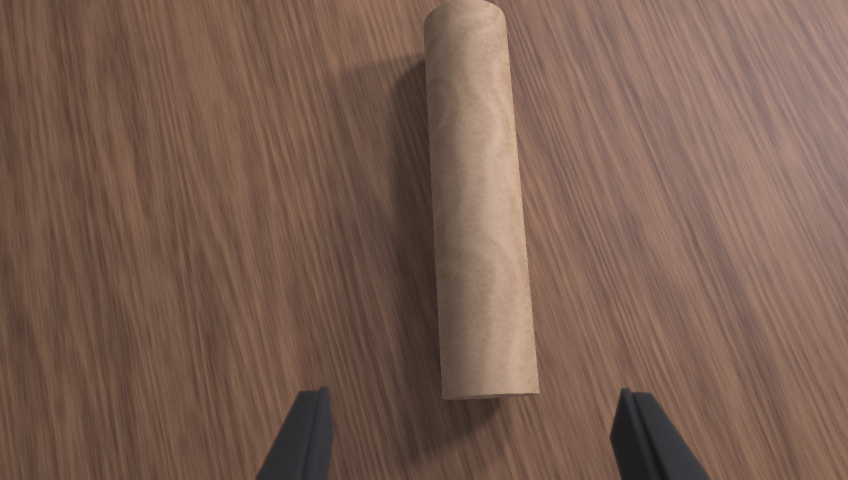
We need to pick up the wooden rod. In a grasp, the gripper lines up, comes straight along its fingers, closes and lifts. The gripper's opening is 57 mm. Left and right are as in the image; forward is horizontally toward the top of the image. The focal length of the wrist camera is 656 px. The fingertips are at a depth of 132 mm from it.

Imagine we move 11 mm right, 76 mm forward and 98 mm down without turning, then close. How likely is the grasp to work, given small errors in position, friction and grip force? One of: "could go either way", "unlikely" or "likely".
likely

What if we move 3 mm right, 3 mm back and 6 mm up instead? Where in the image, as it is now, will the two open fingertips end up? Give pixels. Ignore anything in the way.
[343, 427] and [641, 428]
